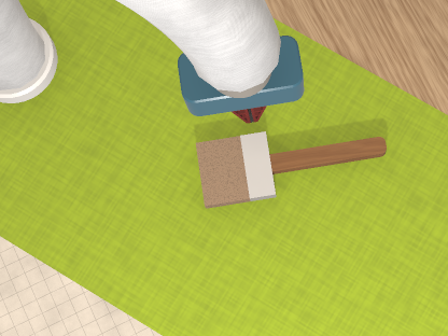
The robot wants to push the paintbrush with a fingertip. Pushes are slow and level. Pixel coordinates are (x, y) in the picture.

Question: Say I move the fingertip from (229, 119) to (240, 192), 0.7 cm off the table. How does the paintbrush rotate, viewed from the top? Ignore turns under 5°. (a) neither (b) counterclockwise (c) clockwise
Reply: b
